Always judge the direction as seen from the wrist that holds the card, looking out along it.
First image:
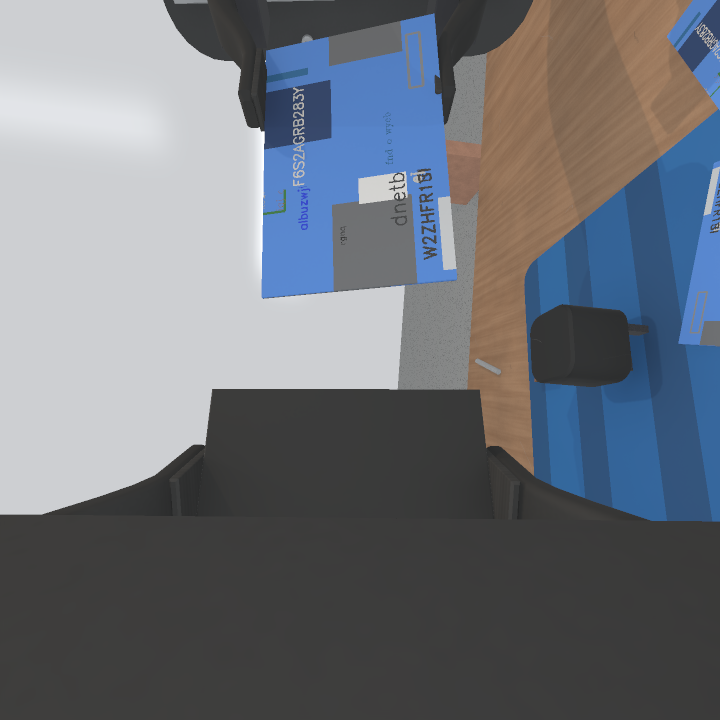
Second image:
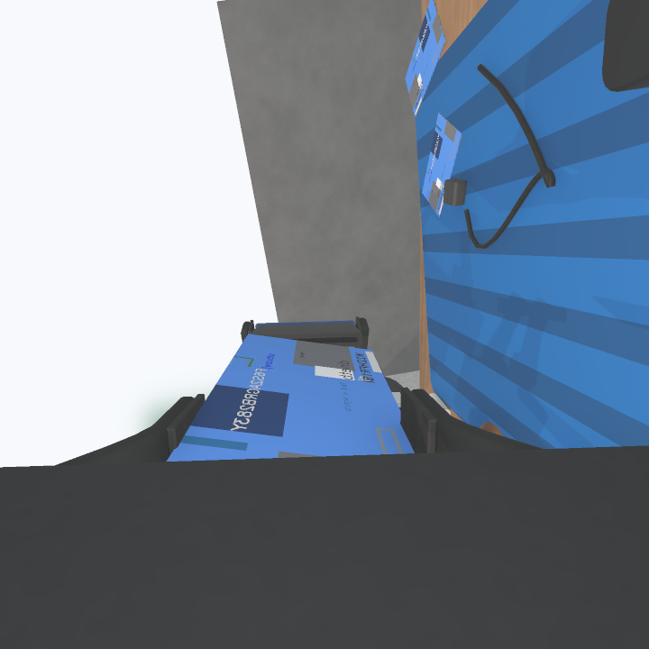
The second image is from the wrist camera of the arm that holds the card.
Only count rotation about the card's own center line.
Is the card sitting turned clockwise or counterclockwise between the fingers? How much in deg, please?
clockwise, 9.2°
